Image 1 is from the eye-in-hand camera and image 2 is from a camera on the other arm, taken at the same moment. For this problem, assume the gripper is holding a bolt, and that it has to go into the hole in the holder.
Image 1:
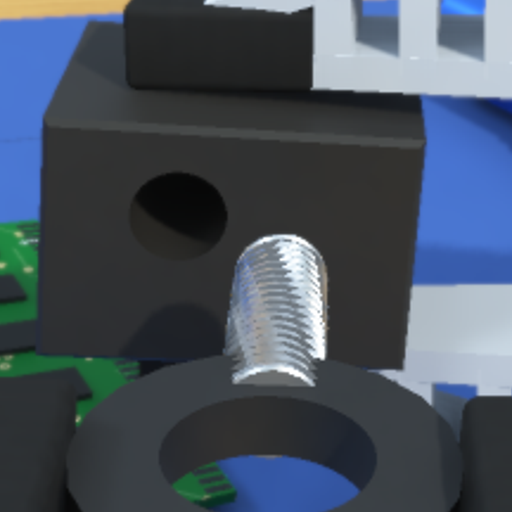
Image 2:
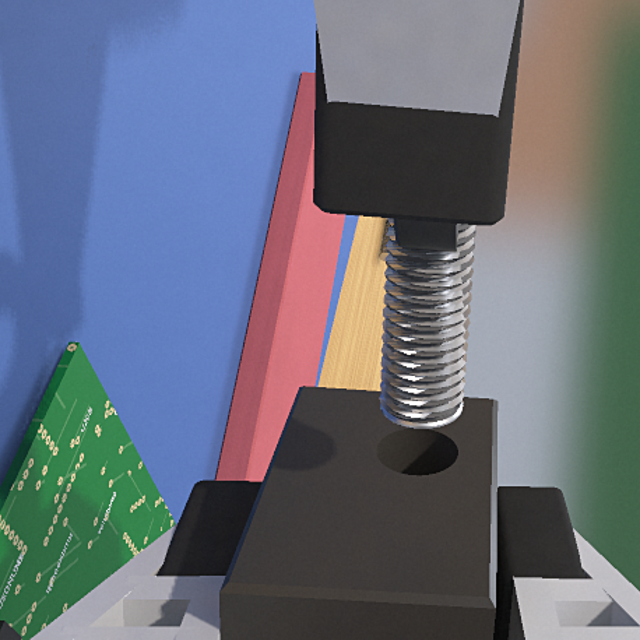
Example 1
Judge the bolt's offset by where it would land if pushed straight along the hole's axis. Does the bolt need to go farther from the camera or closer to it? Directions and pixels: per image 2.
Farther from the camera, by 9.7 mm.
